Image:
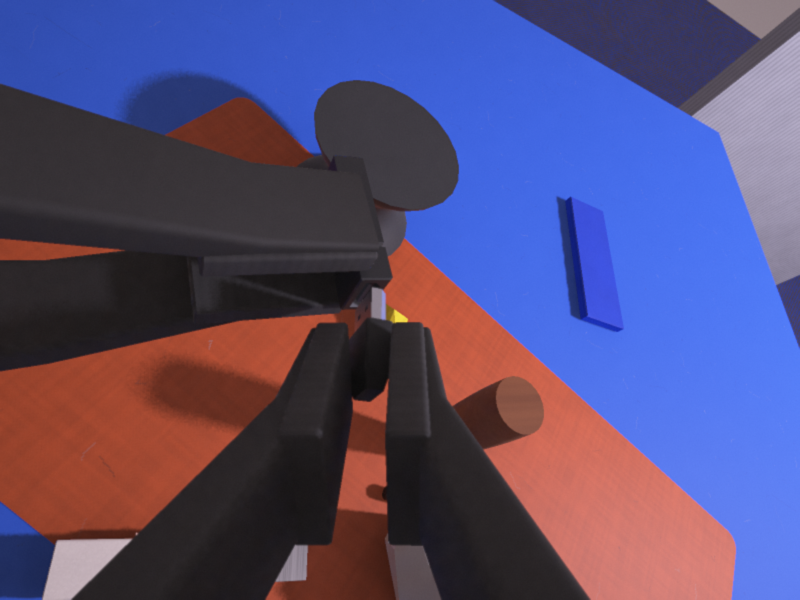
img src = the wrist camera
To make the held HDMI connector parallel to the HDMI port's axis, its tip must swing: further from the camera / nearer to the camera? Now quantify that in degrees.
5 deg nearer

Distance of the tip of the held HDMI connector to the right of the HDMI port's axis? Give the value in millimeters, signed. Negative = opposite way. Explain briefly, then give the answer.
Tip at [371, 299], HDMI port at [365, 295]
Gap along the axis ≈ 2.9 mm
Pushed straight in, it lands at [369, 290]
Its miss has a component of 4.3 px to the right
Scale that way ≈ 3.67 px/mm
Offset = 4.3 / 3.67 = 1.2 mm
=> 1.2

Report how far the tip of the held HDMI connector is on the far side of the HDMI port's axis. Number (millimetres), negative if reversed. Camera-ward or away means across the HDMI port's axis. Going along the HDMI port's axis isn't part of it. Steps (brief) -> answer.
Tip at [371, 299], HDMI port at [365, 295]
Gap along the axis ≈ 2.9 mm
Pushed straight in, it lands at [369, 290]
Its miss has a component of 4.3 px nearer to the camera
Scale that way ≈ 1.51 px/mm
Offset = 4.3 / 1.51 = 2.8 mm
=> -2.8

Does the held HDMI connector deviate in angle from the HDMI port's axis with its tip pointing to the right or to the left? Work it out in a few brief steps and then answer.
Tip at [371, 299]
20 mm back along its center line: [369, 370]
If it were straight, that would be at [387, 370]
The difference has a component of 18.0 px to the left
At about 3.98 px/mm, that's 18.0 / 3.98 = 4.5 mm
Its rear end leans asin(4.5 / 20) = 13° that way, so its tip points to the right
=> Right
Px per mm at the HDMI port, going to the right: 3.6
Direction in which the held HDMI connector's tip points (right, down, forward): [0.00, -0.89, 0.46]
